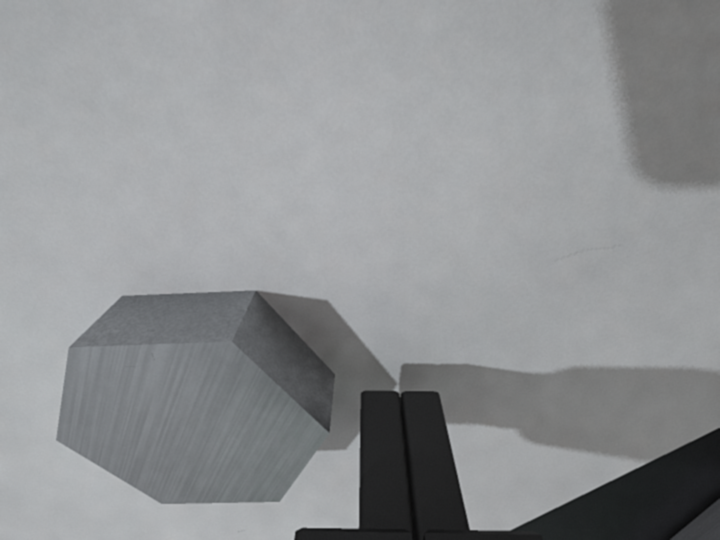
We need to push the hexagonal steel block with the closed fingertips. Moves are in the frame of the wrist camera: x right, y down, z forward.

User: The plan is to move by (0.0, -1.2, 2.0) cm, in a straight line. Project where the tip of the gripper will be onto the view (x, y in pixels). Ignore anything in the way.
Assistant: (392, 349)

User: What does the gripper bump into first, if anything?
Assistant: The table

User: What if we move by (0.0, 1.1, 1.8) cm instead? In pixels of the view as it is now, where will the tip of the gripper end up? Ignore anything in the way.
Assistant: (392, 421)

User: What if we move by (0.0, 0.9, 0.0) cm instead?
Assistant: (398, 440)

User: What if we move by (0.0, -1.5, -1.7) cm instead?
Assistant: (406, 372)

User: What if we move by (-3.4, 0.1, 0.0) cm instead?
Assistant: (271, 412)
